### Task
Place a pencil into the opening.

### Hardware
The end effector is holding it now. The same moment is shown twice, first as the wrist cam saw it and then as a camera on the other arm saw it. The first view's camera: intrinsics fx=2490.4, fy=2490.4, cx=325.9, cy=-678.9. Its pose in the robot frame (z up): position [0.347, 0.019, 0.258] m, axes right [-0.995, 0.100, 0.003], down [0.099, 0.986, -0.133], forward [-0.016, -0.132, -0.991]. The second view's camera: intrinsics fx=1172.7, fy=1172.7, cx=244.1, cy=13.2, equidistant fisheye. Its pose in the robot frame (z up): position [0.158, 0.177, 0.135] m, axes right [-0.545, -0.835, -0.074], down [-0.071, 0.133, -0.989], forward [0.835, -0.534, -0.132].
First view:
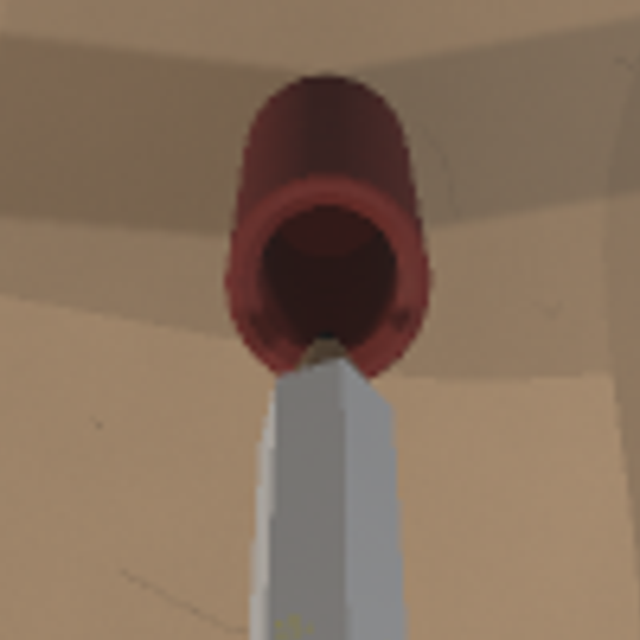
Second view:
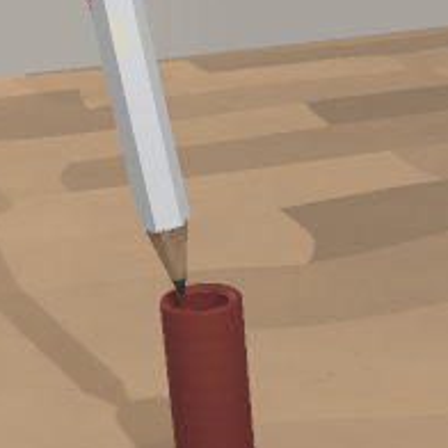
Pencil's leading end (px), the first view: [326, 336]
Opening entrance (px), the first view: [328, 282]
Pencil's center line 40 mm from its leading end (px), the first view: [326, 592]
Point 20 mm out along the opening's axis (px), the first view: [329, 351]
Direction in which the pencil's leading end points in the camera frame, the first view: [0.00, 0.00, 1.00]
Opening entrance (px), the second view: [200, 297]
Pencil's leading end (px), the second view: [182, 295]
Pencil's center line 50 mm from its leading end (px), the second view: [127, 55]
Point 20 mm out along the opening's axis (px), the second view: [192, 202]
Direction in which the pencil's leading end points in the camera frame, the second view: [0.19, 0.96, 0.19]
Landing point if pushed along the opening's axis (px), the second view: [183, 301]
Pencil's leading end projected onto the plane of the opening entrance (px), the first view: [326, 331]
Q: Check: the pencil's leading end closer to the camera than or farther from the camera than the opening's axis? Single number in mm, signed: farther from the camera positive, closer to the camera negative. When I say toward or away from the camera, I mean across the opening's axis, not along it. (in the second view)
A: -1.3
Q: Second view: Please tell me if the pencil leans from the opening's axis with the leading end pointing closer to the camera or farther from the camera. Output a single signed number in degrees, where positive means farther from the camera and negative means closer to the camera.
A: 3
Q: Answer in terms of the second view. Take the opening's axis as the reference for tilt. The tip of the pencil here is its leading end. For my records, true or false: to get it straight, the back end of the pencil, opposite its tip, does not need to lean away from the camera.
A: False
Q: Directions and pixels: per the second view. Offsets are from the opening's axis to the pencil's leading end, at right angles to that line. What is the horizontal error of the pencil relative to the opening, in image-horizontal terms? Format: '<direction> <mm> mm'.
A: left 3.5 mm
